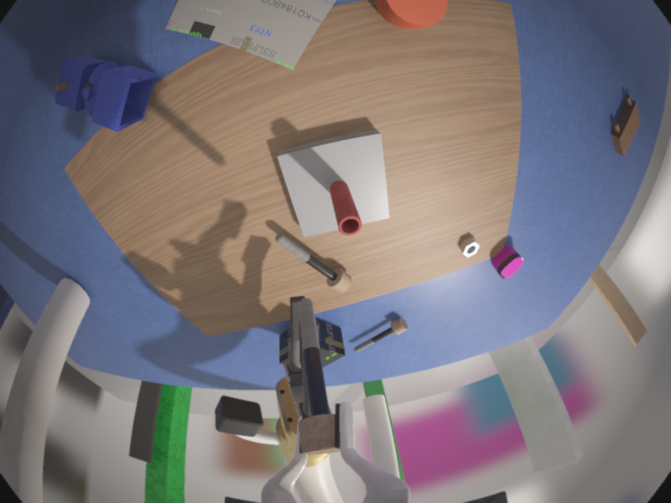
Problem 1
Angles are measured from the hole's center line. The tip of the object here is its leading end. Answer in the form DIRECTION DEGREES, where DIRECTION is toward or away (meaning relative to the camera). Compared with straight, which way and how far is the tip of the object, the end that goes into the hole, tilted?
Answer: away 2
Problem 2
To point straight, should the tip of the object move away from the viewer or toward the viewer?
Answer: toward
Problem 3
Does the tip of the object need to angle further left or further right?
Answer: Further right
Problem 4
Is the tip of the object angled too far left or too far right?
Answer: Too far left
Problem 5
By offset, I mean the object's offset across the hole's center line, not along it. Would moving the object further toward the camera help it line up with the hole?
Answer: Yes
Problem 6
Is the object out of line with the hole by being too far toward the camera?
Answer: No
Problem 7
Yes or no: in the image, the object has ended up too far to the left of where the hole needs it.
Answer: Yes
